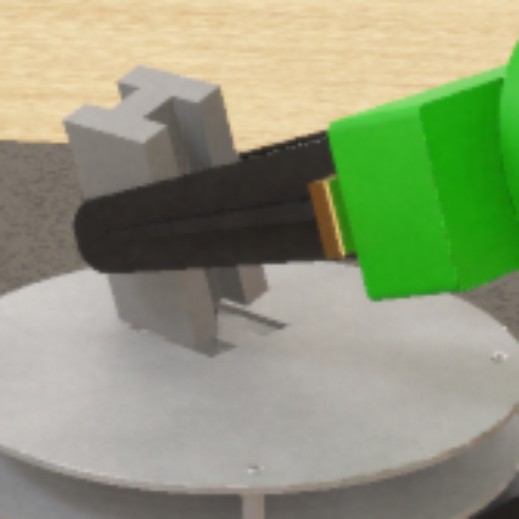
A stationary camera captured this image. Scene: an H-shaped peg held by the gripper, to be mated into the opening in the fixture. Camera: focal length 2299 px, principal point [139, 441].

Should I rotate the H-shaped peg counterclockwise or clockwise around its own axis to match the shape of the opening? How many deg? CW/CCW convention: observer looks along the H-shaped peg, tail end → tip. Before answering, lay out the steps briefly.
Across its tip, its midline runs from [157, 334] to [229, 276]
Matched to the opening, that would run from [157, 334] to [229, 276]
So it's rolled about 0°
Final answer: 0°
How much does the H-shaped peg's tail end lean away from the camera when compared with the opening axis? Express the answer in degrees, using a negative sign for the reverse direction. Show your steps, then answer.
If it were straight, the H-shaped peg would be seen about 69° from end-on
It's seen about 57° from end-on
Its tail end leans 69 - 57 = 12° towards the camera, so its tip points away from the camera
Final answer: -12
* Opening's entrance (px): [209, 326]
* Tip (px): [194, 304]
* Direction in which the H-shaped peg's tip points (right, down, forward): [0.23, 0.78, 0.59]
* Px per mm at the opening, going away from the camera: 1.3
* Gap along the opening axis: 5.0 mm
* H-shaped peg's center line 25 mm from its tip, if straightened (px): [193, 223]
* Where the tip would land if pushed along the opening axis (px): [194, 320]
